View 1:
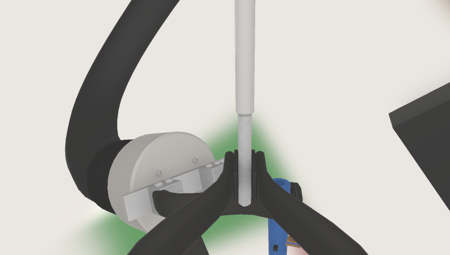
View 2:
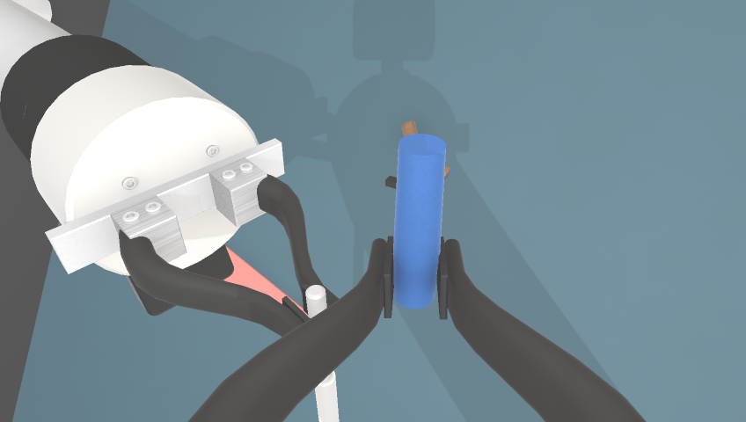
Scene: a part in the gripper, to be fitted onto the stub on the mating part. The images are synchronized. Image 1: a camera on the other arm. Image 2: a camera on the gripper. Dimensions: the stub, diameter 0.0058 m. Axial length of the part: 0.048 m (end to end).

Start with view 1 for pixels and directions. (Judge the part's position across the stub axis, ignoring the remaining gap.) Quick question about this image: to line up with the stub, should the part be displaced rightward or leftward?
It should be displaced leftward.
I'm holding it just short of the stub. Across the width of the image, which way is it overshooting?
To the right.
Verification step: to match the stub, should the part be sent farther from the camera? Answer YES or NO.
NO
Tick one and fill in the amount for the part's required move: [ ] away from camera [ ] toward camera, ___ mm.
Toward camera, 23.1 mm
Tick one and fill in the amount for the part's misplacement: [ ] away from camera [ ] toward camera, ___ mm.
Away from camera, 23.1 mm
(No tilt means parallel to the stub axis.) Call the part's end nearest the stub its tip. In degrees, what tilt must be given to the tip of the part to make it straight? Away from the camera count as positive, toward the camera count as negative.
-2.2°
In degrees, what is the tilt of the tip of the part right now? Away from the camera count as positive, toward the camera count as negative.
+2.2°
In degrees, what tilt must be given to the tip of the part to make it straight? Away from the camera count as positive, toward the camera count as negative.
-2.2°
